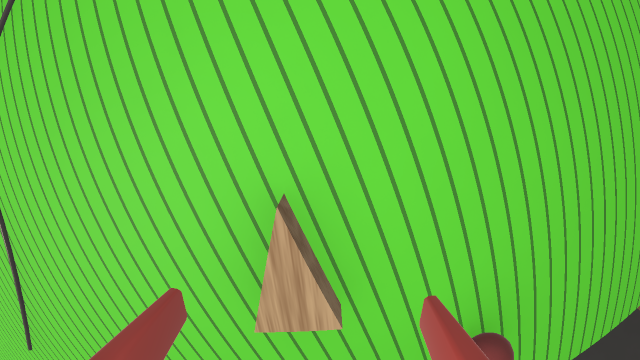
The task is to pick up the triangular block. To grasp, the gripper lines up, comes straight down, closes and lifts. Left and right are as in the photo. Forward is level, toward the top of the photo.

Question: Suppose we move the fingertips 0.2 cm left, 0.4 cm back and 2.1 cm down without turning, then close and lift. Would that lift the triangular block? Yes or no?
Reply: Yes

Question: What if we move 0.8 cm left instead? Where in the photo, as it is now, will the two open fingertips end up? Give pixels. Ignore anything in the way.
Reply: (168, 301) and (402, 312)

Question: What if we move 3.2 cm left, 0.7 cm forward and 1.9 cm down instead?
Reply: (142, 263) and (344, 277)
